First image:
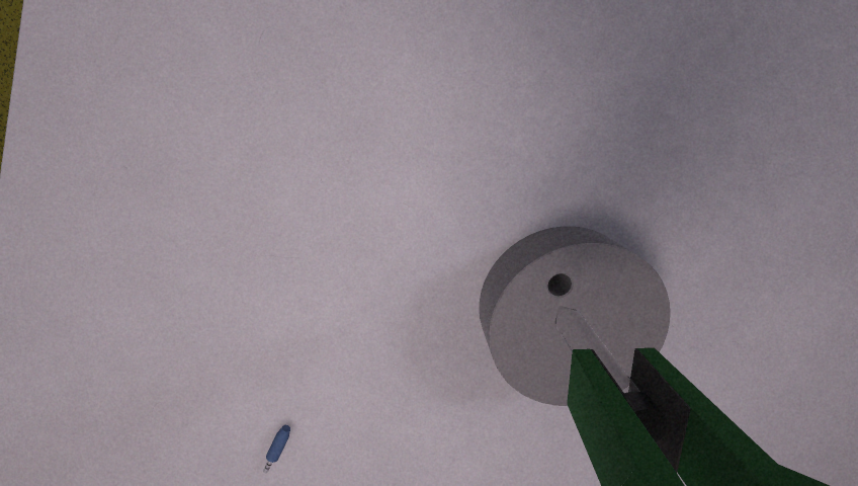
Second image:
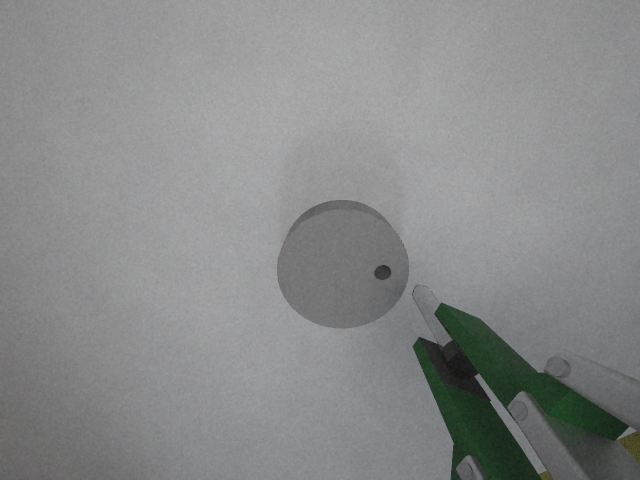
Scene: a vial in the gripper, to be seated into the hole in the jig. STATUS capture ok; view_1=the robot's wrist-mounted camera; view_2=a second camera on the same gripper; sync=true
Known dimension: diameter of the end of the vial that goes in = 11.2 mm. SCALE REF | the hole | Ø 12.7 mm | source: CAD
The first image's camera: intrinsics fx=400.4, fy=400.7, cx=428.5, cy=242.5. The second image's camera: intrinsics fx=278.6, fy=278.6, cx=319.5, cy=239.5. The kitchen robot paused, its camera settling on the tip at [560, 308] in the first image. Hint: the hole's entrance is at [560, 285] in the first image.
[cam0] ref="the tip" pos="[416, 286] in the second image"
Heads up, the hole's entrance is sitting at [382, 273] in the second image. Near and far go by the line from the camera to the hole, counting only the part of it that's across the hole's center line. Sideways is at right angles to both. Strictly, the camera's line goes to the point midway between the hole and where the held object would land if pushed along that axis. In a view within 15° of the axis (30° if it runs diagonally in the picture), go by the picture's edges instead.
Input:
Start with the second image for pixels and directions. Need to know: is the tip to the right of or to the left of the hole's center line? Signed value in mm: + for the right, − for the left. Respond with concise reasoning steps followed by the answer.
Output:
Tip at [416, 286], hole at [382, 273]
Gap along the axis ≈ 39.1 mm
Pushed straight in, it lands at [401, 260]
Its miss has a component of 21.9 px to the right
Scale that way ≈ 1.35 px/mm
Offset = 21.9 / 1.35 = 16.2 mm
Final answer: 16.2
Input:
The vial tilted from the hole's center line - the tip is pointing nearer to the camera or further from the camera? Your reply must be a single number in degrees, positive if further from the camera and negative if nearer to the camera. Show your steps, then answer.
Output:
If it were straight, the vial would be seen about 33° from end-on
It's seen about 31° from end-on
Its back end leans 33 - 31 = 2° nearer to the camera, so its tip points further from the camera
Final answer: 2
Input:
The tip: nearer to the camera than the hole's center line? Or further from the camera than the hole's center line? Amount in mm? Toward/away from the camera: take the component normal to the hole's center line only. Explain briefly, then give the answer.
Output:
The second image: tip at [416, 286], hole at [382, 273]
The first image: tip at [560, 308], hole at [560, 285]
Let g be the gap along the axis, d the offset away from the second image's camera, and s the offset to the right in the second image
s ≈ 16.2 mm
In the second image it looks 14.7 mm out along the axis: 0.48 g + 0.88 d - 0.07 s = 14.7
In the first image it looks 7.4 mm out along the axis: 0.52 g - 0.17 d - 0.84 s = 7.4
Solving: g = 39.3 mm, d = -3.4 mm
Final answer: nearer, 3.4 mm
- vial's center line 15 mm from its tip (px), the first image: [573, 327]
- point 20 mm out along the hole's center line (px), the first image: [575, 302]
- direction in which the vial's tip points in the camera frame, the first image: [-0.03, -0.34, 0.94]
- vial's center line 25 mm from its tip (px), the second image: [430, 307]
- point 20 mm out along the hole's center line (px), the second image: [388, 286]
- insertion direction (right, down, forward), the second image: [0.02, -0.34, 0.94]
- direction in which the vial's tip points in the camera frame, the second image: [0.05, -0.30, 0.95]
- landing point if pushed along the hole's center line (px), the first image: [533, 274]
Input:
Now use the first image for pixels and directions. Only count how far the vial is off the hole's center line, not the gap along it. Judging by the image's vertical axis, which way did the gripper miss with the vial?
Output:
Up
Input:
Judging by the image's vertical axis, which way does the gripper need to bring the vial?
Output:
Down
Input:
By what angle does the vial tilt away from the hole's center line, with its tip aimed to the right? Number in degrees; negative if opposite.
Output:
1
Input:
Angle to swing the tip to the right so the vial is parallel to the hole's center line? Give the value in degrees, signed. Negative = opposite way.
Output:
-1
